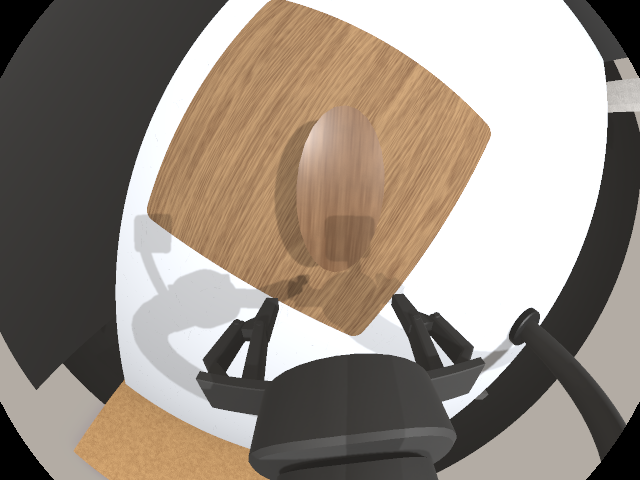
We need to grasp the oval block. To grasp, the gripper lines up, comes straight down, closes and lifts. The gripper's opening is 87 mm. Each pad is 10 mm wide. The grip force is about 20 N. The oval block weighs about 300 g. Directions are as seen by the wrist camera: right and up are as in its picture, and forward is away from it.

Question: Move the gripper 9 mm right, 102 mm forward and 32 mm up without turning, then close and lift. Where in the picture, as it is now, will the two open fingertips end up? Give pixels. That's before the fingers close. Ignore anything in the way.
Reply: (301, 253) and (373, 252)

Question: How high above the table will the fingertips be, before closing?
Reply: 10 mm

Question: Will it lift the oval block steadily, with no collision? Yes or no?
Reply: No

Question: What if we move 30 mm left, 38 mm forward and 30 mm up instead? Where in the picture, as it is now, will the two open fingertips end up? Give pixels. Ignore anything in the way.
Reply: (253, 259) and (347, 257)

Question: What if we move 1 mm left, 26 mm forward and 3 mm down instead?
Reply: (282, 298) and (381, 296)

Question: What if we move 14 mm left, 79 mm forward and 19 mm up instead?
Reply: (278, 266) and (357, 265)

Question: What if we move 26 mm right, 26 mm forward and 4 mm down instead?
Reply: (313, 299) and (408, 294)

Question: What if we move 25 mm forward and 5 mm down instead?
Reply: (283, 300) and (382, 298)

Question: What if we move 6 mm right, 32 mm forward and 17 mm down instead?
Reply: (291, 312) and (385, 308)

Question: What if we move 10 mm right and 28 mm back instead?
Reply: (286, 316) and (418, 309)

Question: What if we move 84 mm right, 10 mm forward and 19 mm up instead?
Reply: (385, 276) and (471, 269)
